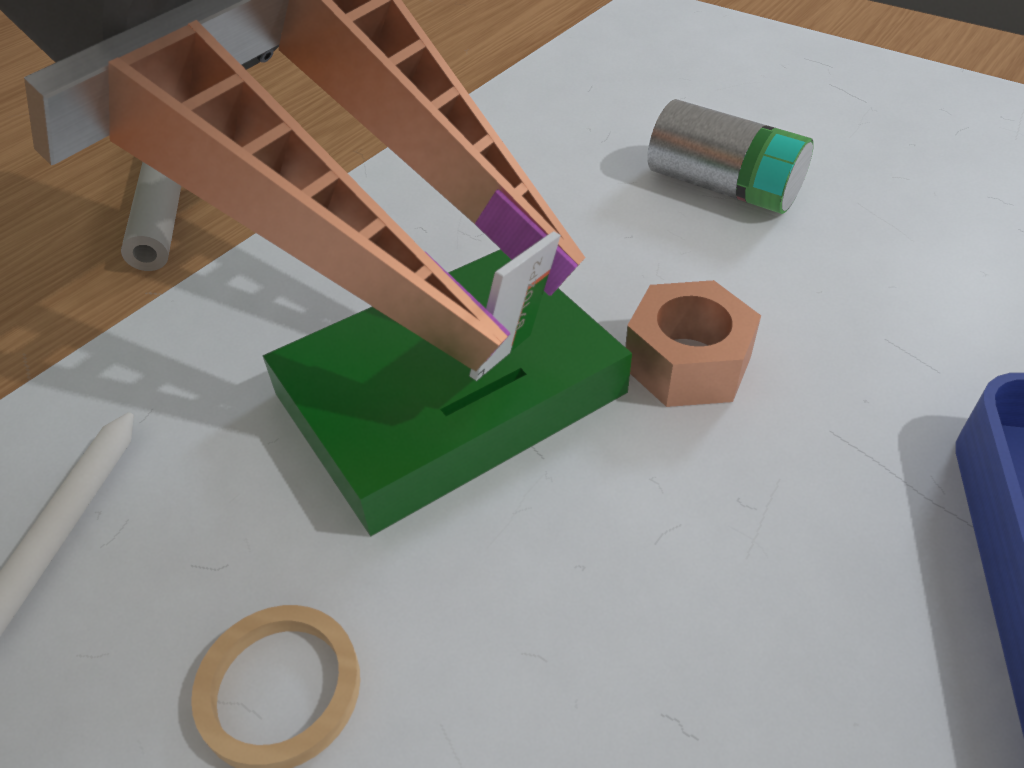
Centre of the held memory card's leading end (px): x=501, y=355
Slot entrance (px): x=484, y=391
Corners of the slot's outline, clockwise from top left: x=439, y=409, x=520, y=367, x=527, y=374, x=445, y=416
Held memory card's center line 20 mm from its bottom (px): x=518, y=293
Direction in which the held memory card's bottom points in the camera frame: [-0.21, 0.71, 0.67]
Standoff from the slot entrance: 10.2 mm
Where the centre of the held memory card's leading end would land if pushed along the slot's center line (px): x=502, y=383
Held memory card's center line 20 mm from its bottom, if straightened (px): x=497, y=295
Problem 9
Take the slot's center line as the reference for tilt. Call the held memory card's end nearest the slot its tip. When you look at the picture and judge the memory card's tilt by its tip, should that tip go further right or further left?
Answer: The tip should go further right.
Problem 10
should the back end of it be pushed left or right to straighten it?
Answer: left
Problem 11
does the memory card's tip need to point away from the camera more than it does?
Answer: yes
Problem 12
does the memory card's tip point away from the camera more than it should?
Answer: no
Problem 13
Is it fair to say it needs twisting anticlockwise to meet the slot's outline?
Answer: No
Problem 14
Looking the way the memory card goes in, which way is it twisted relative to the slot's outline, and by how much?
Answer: Counterclockwise, 21°
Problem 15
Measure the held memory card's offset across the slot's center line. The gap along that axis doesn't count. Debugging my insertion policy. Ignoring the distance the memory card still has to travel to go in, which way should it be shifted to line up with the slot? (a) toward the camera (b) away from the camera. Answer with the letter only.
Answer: a
